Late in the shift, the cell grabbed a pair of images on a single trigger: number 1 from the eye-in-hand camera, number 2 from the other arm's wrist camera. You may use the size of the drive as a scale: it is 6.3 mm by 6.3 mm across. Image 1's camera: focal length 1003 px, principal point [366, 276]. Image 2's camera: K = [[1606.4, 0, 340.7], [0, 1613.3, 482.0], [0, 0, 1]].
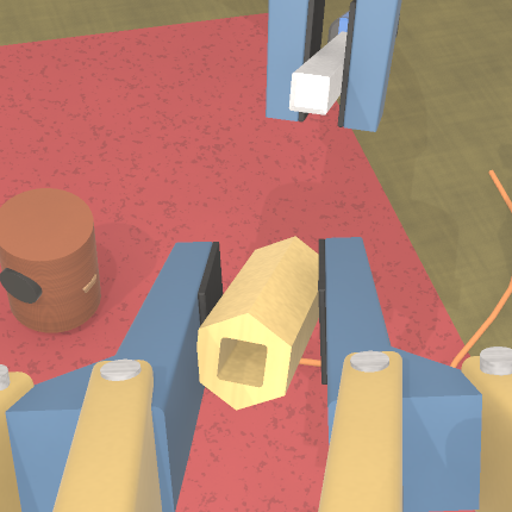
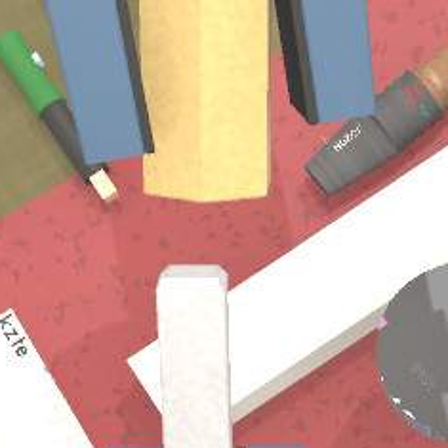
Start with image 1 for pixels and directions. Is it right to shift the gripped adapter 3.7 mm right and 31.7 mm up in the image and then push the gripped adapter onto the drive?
No. Turn the gripped adapter 2° counterclockwise, as seen from its tail end. Then make that move, and push it straight on.
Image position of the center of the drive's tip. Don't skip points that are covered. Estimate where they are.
[308, 94]
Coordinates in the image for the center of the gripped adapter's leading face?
[290, 276]
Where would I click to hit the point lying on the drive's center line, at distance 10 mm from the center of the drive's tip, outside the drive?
[299, 104]
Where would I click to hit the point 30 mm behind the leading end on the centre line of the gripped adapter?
[251, 346]
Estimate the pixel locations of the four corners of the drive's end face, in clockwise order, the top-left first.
[294, 76], [325, 80], [322, 112], [291, 108]
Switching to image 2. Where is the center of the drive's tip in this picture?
[191, 271]
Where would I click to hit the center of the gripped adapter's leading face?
[208, 188]
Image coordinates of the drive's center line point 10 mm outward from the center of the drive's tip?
[187, 164]
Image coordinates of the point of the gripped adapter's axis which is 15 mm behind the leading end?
[207, 49]
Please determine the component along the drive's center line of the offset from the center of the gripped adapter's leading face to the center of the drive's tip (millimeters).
0.4 mm
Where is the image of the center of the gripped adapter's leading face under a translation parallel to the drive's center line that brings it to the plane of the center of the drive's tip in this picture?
[208, 192]
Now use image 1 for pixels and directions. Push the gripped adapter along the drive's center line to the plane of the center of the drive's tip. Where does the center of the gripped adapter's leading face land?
[290, 276]
